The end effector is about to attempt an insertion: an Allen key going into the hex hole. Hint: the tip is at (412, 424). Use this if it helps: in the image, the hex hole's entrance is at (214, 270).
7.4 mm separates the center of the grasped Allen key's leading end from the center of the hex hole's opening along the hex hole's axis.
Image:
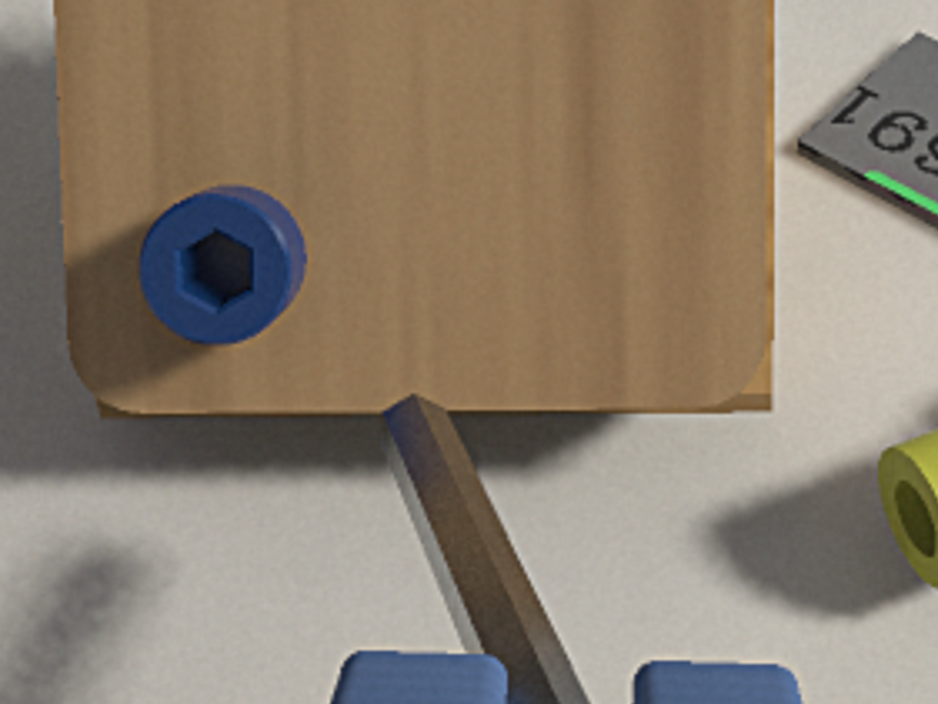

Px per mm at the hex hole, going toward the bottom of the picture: 11.5
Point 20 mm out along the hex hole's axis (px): (161, 308)
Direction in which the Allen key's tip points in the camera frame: [-0.29, -0.31, 0.91]
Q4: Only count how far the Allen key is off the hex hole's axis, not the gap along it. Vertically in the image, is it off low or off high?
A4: Low
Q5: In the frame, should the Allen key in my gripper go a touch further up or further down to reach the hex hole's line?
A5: up
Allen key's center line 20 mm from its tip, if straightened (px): (383, 484)
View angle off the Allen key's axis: 26 degrees
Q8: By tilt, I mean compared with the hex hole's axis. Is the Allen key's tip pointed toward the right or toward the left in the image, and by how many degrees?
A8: Toward the left, 16°
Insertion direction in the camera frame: [-0.01, -0.12, 0.99]
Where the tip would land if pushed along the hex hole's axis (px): (421, 405)
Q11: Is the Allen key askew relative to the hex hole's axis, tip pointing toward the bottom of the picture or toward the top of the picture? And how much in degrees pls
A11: 12 degrees up
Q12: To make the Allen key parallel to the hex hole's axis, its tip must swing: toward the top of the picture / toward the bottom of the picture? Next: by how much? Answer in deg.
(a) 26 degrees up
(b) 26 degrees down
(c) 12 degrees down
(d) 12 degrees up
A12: c
